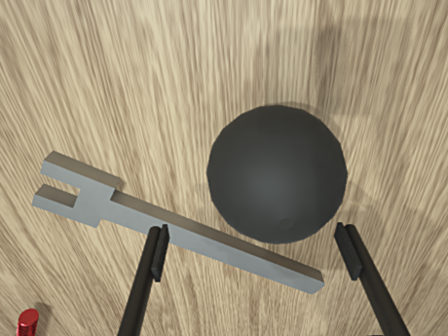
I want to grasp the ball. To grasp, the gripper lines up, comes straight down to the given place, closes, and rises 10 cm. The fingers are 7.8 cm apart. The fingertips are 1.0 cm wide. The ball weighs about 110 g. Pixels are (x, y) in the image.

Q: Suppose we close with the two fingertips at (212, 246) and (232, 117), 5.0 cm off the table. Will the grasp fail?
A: Yes.
